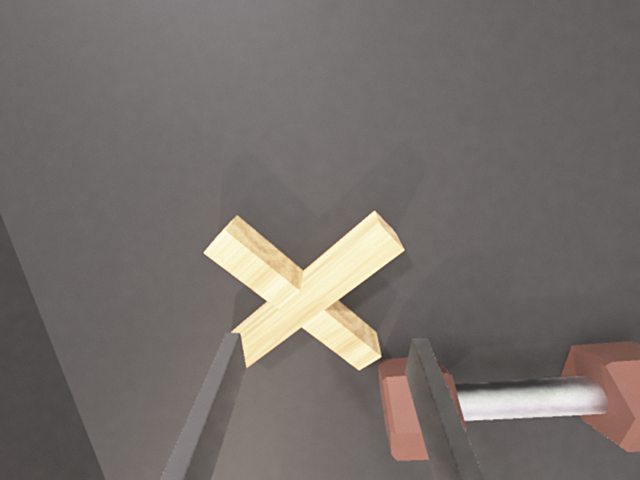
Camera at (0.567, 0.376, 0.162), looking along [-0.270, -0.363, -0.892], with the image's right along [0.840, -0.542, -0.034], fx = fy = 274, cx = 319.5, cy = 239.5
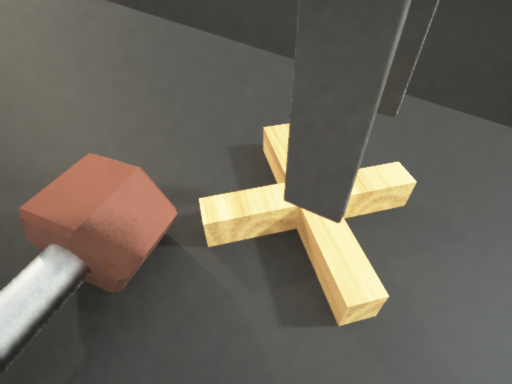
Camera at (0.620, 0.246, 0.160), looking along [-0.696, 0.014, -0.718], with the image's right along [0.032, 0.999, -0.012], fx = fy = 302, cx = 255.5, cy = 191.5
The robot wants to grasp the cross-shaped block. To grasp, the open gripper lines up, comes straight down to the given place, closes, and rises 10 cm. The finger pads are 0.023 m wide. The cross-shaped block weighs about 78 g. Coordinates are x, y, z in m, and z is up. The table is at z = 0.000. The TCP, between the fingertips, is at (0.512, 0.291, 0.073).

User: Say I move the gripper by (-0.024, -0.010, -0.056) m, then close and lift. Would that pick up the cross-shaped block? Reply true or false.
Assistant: true

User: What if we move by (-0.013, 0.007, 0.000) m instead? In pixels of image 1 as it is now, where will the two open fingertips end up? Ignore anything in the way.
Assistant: (214, 349) and (374, 354)
